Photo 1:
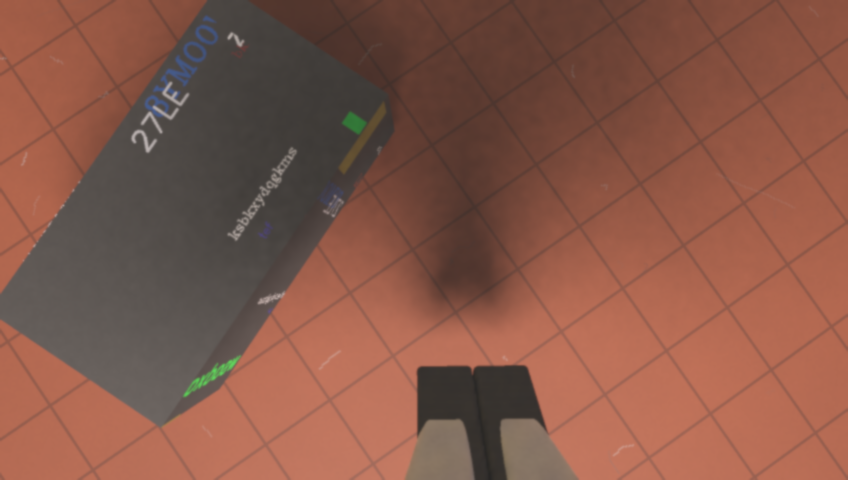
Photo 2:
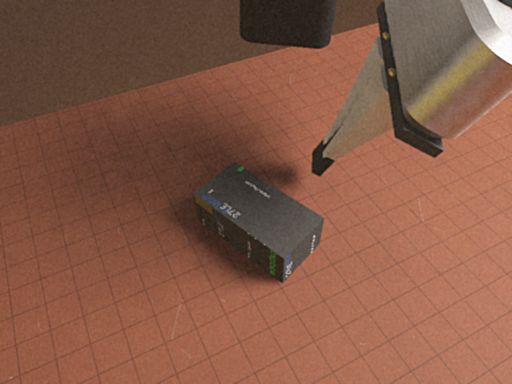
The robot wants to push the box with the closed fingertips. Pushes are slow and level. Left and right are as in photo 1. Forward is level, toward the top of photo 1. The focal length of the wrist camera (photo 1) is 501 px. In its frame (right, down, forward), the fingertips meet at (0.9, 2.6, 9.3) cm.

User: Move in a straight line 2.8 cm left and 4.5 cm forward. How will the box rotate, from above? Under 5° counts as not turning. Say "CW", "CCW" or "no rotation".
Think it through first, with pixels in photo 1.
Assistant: The push goes from (471, 379) to (322, 137).
In photo 1, it goes mostly up.
The center of mass is at (219, 208). Projected to the push's height, it's at (215, 207).
The push's line passes right of the center of mass.
Pushing up, right of the center of mass, turns it counterclockwise.
Answer: CCW
